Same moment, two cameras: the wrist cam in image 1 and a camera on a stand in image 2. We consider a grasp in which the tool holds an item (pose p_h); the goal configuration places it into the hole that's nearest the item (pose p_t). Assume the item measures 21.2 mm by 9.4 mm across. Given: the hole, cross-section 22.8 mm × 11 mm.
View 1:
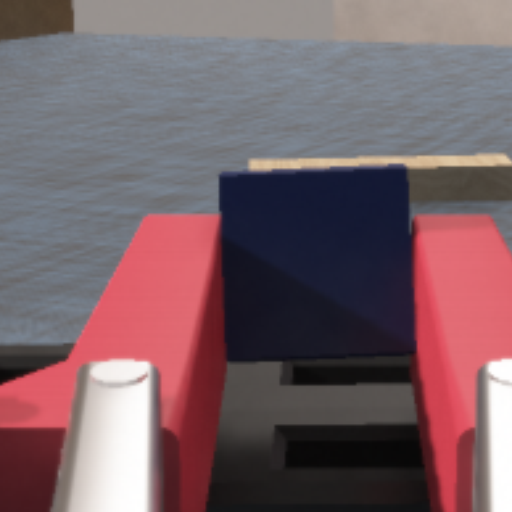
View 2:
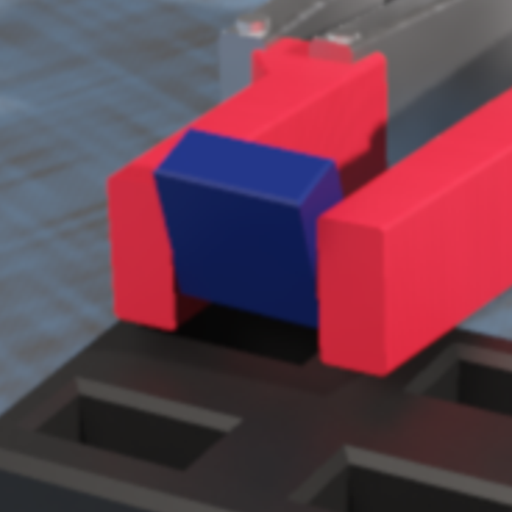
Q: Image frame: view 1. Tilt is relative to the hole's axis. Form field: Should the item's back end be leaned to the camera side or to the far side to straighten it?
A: The back end should be leaned 14° to the camera side.
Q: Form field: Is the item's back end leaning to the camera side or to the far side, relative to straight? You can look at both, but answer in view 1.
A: The back end leans 14° to the far side.
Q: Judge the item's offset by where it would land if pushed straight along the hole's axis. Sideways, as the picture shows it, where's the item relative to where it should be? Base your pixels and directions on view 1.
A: Too far left
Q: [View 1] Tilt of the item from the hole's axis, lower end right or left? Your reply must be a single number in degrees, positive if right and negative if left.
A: 2
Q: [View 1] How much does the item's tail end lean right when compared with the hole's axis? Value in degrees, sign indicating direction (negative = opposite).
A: -2
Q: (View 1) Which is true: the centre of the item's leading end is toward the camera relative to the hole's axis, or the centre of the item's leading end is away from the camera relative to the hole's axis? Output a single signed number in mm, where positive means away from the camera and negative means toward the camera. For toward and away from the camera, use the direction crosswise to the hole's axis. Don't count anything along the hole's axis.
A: 4.6
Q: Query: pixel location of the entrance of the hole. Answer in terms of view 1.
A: (386, 445)
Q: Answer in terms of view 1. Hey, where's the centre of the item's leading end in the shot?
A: (321, 357)
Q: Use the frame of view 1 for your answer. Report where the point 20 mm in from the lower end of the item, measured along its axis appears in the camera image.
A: (313, 182)
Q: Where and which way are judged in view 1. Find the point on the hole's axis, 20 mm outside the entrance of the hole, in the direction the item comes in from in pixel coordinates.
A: (385, 271)
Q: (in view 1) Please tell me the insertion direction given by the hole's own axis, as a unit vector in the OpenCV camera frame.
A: [0.01, 0.99, 0.17]
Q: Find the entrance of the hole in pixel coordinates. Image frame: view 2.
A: (246, 323)
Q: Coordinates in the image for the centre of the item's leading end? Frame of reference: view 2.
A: (269, 290)
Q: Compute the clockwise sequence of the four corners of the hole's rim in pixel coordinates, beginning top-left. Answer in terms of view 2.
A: (152, 324), (195, 288), (341, 322), (298, 359)
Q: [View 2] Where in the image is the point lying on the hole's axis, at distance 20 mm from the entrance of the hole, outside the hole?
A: (235, 189)
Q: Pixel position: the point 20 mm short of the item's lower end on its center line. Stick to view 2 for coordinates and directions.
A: (244, 171)
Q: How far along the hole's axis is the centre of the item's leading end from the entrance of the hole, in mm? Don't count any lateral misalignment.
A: 8.9 mm
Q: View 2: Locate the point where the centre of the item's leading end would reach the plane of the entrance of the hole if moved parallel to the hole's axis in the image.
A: (274, 349)
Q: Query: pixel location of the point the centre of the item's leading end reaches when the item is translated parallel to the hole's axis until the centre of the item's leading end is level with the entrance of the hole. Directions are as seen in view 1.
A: (322, 431)
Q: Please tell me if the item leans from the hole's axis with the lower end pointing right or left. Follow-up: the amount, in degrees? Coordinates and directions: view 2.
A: Right, 6°
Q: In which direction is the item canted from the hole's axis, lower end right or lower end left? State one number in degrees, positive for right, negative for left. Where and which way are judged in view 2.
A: 6
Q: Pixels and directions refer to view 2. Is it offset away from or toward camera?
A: Toward
